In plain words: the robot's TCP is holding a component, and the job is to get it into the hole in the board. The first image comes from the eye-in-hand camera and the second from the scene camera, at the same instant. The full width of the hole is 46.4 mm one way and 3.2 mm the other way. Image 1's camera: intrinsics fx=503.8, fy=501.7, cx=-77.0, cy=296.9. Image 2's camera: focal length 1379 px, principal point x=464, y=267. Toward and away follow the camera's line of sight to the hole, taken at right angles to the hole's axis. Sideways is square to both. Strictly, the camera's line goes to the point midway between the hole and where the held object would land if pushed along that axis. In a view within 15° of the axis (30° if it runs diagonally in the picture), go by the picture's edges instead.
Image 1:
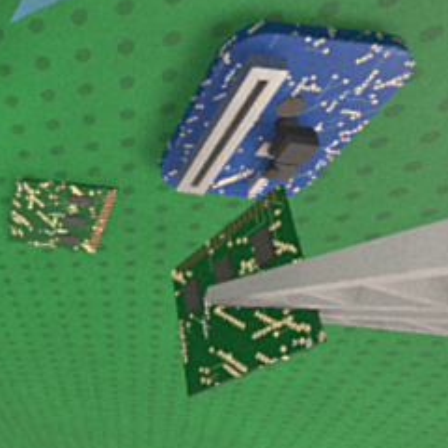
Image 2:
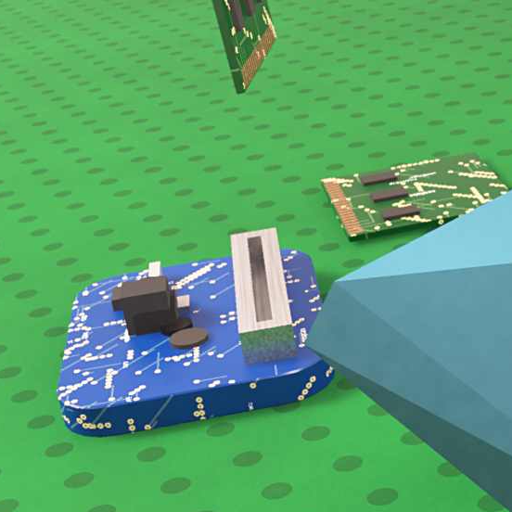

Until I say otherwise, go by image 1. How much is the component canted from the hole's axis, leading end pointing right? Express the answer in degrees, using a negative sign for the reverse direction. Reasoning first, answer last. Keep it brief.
Leading end at x=220, y=233
30 mm back along its center line: x=237, y=325
If it were straight, that would be at x=230, y=322
The difference has a component of 6.3 px right
At about 4.44 px/mm, that's 6.3 / 4.44 = 1.4 mm
Its tail end leans asin(1.4 / 30) = 3° that way, so its leading end points left
Answer: -3

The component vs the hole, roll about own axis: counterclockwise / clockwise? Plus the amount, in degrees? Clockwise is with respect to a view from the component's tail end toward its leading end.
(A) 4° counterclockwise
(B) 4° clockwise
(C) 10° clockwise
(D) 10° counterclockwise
C

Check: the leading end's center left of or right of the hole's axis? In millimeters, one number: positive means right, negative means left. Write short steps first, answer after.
Leading end at x=220, y=233, hole at x=224, y=139
Gap along the axis ≈ 45.2 mm
Pushed straight in, it lands at x=207, y=128
Its miss has a component of 15.6 px left
Scale that way ≈ 3.49 px/mm
Offset = 15.6 / 3.49 = 4.5 mm
Answer: -4.5

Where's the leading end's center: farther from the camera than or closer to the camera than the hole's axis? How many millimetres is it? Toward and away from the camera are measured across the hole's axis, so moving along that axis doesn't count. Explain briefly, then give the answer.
Image 1: leading end at x=220, y=233, hole at x=224, y=139
Image 2: leading end at x=258, y=64, hole at x=258, y=275
Let g be the gap along the axis, d the offset away from image 1's camera, and s the offset to the right in image 1
s ≈ -4.5 mm
In image 1 it looks 26.0 mm out along the axis: 0.69 g + 0.73 d + 0.01 s = 26.0
In image 2 it looks 40.4 mm out along the axis: 0.93 g + 0.33 d - 0.19 s = 40.4
Solving: g = 44.9 mm, d = -6.8 mm
Answer: Closer, 6.8 mm

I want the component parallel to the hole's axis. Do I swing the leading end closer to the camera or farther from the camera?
Farther

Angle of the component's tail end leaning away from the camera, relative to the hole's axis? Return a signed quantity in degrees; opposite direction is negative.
5
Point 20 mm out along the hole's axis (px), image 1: x=230, y=182
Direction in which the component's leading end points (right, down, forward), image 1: [0.12, -0.88, 0.46]
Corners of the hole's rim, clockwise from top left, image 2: x=246, y=238, x=260, y=235, x=272, y=319, x=256, y=322
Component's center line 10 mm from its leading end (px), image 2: x=245, y=14
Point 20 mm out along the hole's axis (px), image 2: x=242, y=186
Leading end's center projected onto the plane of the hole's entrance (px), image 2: x=294, y=276

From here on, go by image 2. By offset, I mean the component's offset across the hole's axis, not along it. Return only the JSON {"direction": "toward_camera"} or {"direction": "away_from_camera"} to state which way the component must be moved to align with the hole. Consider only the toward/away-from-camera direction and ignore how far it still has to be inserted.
{"direction": "away_from_camera"}

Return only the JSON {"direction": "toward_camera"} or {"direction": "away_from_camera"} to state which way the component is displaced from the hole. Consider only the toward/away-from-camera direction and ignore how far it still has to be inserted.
{"direction": "toward_camera"}
